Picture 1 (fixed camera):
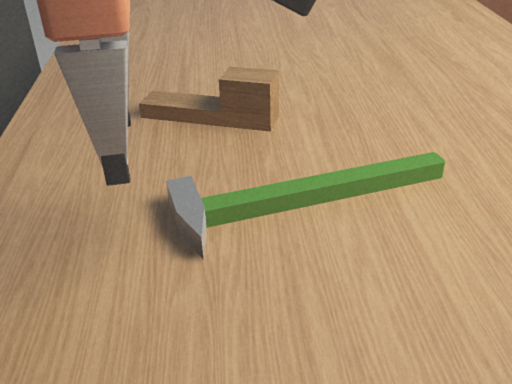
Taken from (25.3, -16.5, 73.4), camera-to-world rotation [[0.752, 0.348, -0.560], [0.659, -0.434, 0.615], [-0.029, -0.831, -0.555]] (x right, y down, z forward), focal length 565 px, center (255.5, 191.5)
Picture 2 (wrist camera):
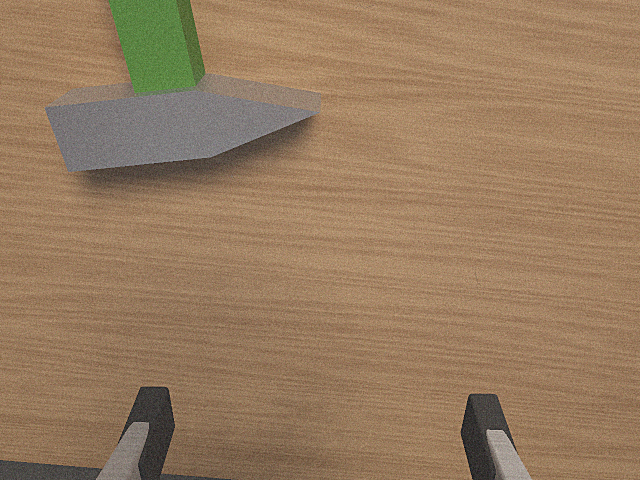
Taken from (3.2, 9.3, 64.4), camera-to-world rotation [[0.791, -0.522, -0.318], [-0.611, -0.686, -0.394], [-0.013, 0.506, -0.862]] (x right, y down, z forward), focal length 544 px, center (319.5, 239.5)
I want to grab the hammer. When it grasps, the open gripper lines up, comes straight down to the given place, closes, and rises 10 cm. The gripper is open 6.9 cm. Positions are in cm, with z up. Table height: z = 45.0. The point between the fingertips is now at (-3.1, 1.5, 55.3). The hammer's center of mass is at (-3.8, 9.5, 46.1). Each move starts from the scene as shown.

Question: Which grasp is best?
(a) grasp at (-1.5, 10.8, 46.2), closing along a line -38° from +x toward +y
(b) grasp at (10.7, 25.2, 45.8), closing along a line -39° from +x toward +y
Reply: (a)
